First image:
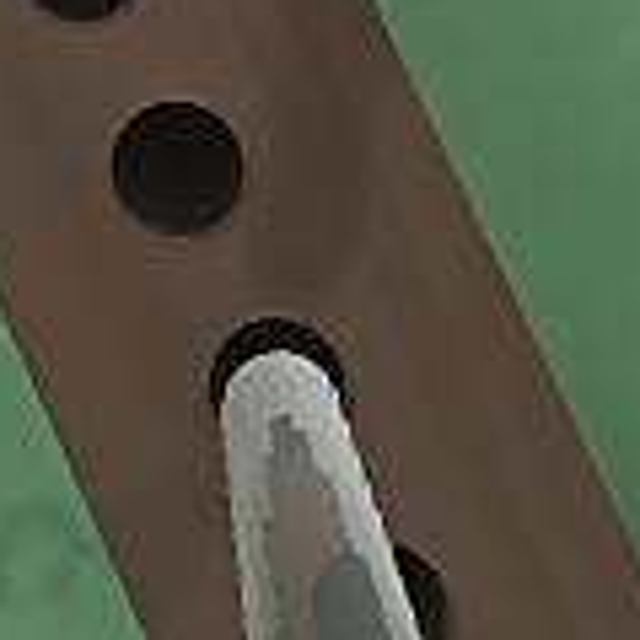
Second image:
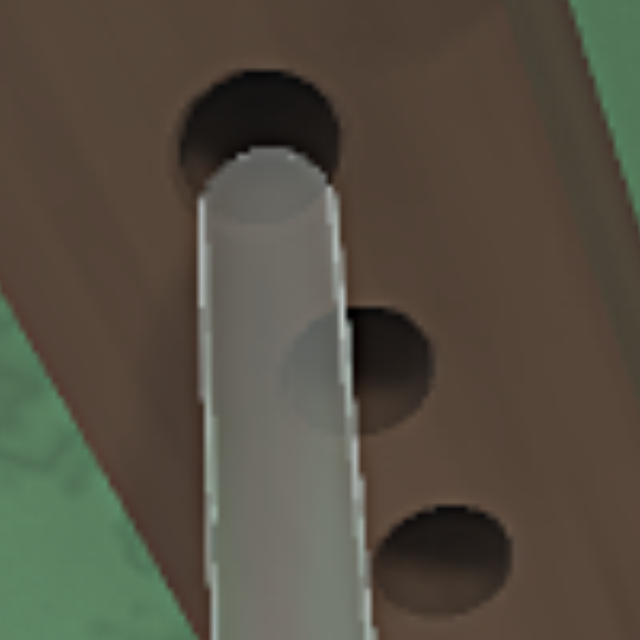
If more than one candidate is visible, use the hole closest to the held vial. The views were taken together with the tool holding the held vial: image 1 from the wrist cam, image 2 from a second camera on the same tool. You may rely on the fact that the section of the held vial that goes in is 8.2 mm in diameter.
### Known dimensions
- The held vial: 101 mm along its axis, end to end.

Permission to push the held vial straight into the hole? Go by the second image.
Yes. It's lined up and straight, so guide it straight in.

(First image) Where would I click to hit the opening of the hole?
(277, 390)

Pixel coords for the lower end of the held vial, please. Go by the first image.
(280, 410)

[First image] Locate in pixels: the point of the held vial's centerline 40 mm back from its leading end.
(327, 619)

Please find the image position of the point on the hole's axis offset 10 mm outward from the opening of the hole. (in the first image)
(286, 427)

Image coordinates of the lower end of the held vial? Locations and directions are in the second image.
(266, 209)

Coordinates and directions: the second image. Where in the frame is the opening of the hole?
(261, 156)

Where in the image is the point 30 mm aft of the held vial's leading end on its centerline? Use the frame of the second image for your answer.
(287, 554)

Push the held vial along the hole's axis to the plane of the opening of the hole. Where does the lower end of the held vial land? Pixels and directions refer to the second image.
(263, 155)

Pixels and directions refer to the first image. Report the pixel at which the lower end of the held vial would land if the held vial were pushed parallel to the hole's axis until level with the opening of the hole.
(275, 391)
